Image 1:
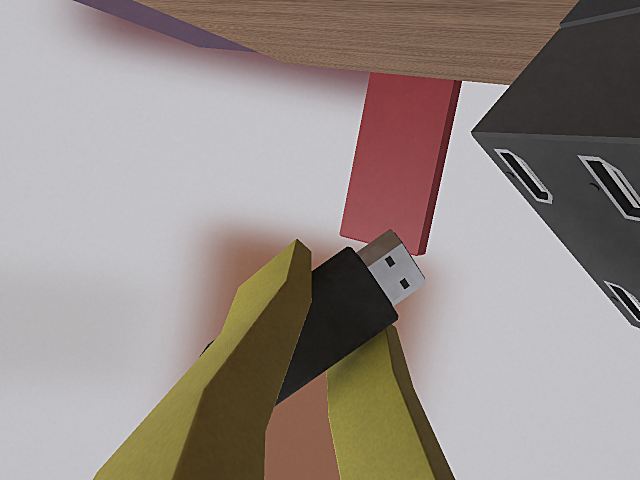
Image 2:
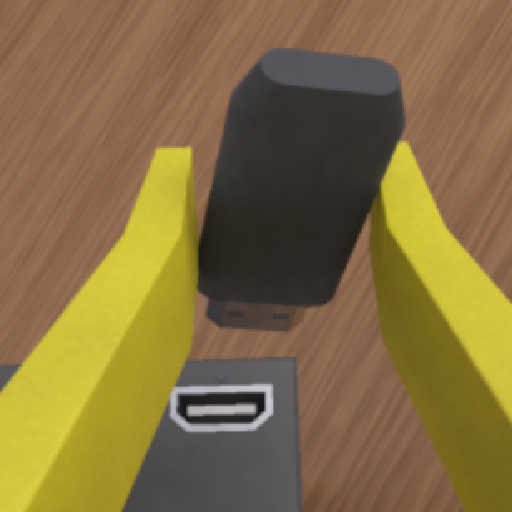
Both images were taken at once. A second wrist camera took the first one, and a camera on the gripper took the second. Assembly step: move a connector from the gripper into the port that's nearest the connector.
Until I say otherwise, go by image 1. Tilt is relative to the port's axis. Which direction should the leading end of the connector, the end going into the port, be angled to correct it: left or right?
left

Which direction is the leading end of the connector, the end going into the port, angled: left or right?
right

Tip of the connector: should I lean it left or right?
Left.

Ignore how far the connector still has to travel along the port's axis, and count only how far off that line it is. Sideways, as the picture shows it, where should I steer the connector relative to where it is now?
Further right
